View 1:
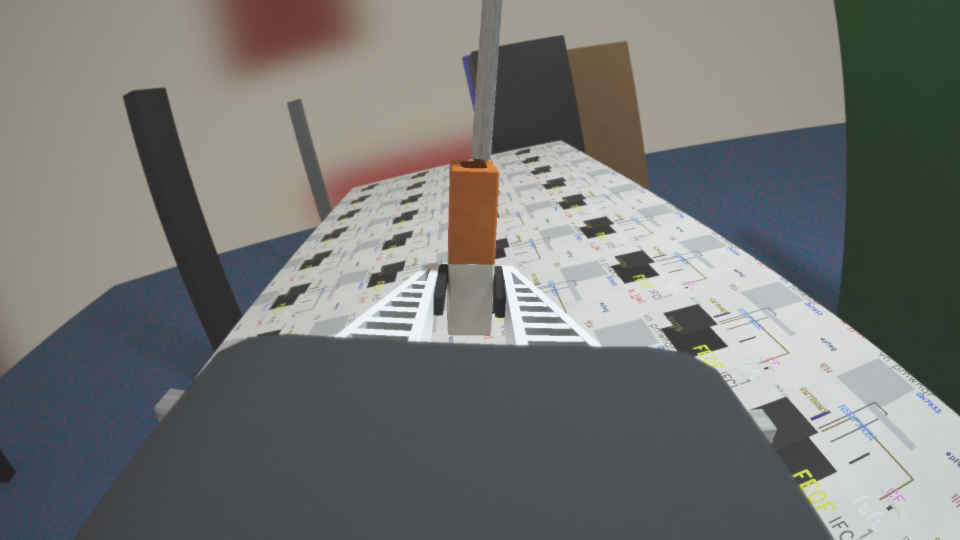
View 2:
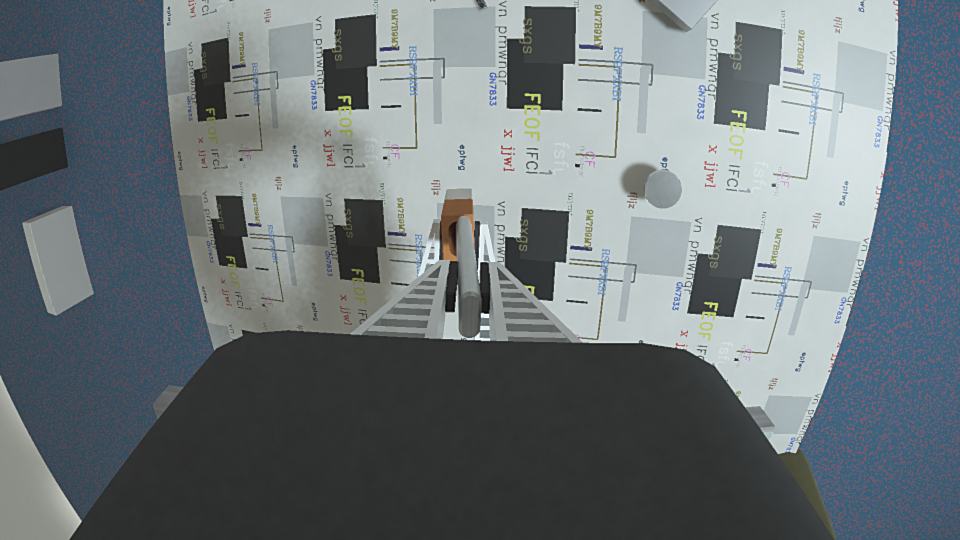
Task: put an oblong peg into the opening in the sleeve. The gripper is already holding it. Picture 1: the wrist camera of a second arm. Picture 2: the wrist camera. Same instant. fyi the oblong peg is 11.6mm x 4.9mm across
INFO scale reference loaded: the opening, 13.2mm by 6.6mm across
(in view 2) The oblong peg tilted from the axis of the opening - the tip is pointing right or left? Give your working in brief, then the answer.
Tip at (463, 231)
50 mm back along its center line: (467, 285)
If it were straight, that would be at (461, 288)
The difference has a component of 5.8 px right
At about 3.9 px/mm, that's 5.8 / 3.9 = 1.5 mm
Its back end leans asin(1.5 / 50) = 2° that way, so its tip points left
Answer: Left

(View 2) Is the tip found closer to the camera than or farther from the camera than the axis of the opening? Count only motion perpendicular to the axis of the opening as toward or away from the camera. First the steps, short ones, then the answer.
View 2: tip at (463, 231), opening at (458, 239)
View 1: tip at (480, 159), opening at (473, 164)
Let g be the gap along the axis, d the offset away from view 2's camera, and s the offset to the right in view 2
s ≈ 1.8 mm
In view 2 it looks -2.9 mm out along the axis: 0.31 g + 0.95 d - 0.02 s = -2.9
In view 1 it looks 1.4 mm out along the axis: 0.99 g - 0.14 d = 1.4
Solving: g = 0.9 mm, d = -3.3 mm
Answer: Closer
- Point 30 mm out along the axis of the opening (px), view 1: (477, 47)
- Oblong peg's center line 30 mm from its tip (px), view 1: (488, 45)
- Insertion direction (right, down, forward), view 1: [-0.04, 0.94, 0.35]
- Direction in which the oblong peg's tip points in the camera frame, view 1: [-0.07, 0.94, 0.33]
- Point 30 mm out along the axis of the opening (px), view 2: (456, 270)
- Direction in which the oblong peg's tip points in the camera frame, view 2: [-0.05, -0.35, 0.93]
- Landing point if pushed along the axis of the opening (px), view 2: (463, 230)
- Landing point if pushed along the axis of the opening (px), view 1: (480, 163)
